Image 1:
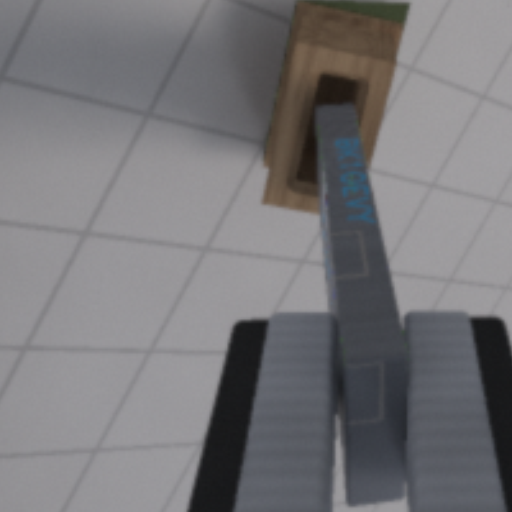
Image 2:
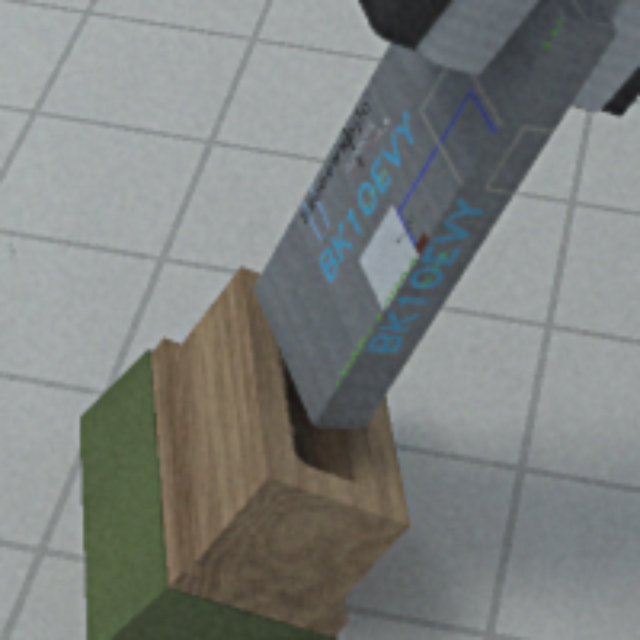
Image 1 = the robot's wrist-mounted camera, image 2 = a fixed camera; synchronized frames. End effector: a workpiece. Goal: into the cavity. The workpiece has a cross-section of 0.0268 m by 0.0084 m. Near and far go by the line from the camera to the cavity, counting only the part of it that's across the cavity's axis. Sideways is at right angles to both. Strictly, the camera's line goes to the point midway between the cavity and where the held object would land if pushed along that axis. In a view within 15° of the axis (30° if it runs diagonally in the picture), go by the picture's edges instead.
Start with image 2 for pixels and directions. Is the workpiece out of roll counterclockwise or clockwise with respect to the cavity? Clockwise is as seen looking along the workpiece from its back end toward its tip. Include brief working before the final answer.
Across its tip, its midline runs from (283,356) to (329,360)
Matched to the cavity, that would run from (282,352) to (331,364)
So it's rolled about 13° counterclockwise
Answer: counterclockwise
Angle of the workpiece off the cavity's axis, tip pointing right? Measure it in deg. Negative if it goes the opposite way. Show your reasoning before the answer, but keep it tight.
Tip at (306,358)
30 mm back along its center line: (402,198)
If it were straight, that would be at (428,210)
The difference has a component of 27.9 px left
At about 7.69 px/mm, that's 27.9 / 7.69 = 3.6 mm
Its back end leans asin(3.6 / 30) = 7° that way, so its tip points right
Answer: 7
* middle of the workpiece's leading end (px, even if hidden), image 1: (335,156)
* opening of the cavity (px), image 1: (327,135)
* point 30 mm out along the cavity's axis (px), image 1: (318,213)
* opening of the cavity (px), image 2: (323,391)
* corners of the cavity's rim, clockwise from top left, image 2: (284,312), (339,333), (363,475), (305,455)
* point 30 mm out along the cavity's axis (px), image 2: (446,244)
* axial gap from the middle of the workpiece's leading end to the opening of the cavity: 1.2 mm
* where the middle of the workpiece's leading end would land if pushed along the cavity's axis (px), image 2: (302,364)
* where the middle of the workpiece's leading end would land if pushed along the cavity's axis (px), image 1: (336,154)
